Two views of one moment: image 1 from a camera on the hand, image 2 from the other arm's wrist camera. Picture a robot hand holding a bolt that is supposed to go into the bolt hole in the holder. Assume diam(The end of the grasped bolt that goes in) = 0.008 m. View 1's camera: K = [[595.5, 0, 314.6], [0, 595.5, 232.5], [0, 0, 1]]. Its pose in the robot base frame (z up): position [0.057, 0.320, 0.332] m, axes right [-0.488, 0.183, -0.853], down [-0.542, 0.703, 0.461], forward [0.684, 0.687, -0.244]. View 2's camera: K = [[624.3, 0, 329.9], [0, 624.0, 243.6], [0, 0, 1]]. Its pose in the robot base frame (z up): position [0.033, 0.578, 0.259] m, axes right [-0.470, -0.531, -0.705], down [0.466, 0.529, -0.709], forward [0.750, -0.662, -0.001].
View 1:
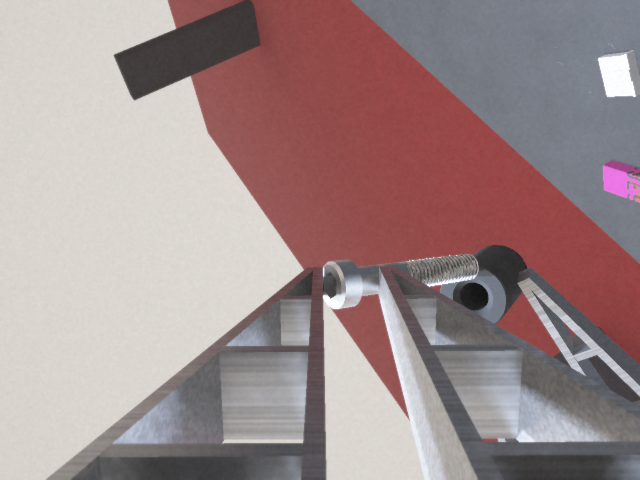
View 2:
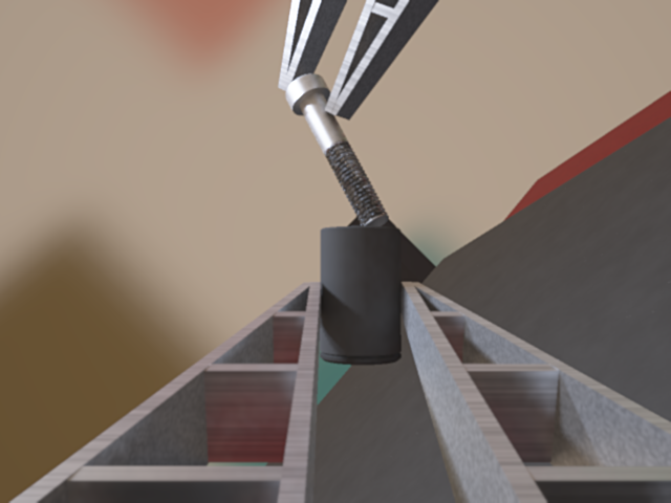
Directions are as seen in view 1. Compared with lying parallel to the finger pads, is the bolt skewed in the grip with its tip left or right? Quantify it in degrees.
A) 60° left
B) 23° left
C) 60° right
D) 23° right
C
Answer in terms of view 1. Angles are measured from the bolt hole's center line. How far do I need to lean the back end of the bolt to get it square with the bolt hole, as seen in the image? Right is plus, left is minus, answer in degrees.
31°
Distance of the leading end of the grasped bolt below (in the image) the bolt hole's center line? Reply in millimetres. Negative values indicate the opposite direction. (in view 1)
-10.1
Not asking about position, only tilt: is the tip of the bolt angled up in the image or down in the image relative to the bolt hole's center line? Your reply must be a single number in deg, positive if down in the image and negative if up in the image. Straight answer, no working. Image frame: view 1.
1
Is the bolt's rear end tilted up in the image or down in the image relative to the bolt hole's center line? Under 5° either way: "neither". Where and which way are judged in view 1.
neither
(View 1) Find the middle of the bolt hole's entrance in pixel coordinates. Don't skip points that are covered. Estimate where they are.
(472, 297)
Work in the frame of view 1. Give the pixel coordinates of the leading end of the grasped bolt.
(470, 266)
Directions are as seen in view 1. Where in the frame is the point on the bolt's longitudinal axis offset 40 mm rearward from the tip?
(357, 281)
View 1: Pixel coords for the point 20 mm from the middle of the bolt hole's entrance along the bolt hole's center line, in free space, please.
(452, 317)
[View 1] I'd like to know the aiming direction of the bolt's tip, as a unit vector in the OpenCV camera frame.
[0.87, -0.07, 0.49]
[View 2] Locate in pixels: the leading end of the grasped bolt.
(376, 223)
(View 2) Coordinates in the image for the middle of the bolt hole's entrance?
(360, 228)
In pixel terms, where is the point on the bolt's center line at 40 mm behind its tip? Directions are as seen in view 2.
(315, 108)
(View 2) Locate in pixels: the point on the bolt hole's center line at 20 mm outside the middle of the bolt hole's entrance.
(360, 150)
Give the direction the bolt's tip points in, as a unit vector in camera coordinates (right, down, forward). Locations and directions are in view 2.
[0.42, 0.85, -0.33]
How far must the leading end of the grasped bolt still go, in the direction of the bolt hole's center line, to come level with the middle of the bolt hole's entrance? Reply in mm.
2.0 mm
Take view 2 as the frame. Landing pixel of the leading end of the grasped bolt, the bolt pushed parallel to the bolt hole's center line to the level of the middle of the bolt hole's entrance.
(376, 231)
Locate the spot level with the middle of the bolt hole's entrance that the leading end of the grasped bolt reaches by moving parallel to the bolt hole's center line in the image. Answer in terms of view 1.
(471, 265)
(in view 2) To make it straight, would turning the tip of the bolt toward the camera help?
No
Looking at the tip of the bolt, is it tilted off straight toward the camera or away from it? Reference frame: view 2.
Toward
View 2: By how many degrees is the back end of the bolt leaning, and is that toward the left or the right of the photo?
26°, toward the left.
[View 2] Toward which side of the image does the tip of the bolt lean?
Right
